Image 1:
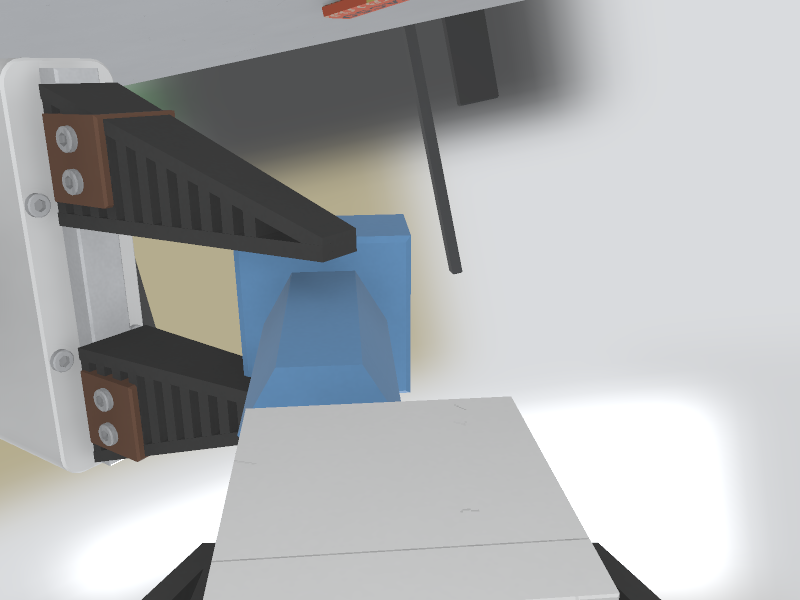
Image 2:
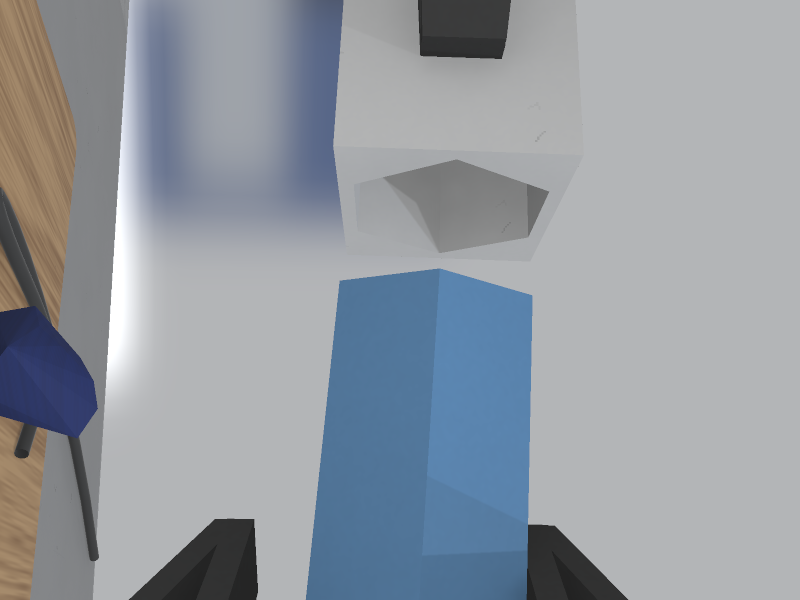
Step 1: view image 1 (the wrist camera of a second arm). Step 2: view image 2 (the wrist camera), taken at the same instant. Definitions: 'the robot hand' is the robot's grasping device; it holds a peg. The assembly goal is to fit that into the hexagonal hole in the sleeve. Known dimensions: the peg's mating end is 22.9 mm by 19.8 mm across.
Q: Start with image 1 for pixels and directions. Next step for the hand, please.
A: Tilt the peg's tail end 2° further from the camera, pivoting on its tip. Move the peg 7.0 mm to the right and 2.2 mm further from the camera. Then push it straight in.
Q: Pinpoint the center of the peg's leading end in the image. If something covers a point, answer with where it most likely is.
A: [322, 431]
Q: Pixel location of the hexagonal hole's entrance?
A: [381, 503]
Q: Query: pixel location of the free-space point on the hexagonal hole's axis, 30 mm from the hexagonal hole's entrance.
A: [367, 393]
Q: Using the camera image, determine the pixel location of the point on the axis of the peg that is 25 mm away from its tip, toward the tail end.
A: [324, 354]
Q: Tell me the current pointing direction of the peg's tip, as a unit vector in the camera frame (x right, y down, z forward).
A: [0.07, 0.36, -0.93]
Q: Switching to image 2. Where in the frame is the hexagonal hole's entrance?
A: [446, 212]
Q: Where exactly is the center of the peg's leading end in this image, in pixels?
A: [432, 304]
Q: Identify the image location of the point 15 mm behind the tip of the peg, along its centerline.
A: [423, 442]
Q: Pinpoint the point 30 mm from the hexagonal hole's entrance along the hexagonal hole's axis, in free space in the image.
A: [443, 454]
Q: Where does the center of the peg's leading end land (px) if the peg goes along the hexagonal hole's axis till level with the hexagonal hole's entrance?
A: [434, 185]
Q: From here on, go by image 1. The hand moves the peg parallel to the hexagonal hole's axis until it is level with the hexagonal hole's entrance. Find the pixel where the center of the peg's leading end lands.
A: [321, 492]
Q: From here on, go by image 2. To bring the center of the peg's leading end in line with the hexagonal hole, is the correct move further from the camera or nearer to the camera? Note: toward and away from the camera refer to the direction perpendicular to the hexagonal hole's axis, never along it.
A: Further
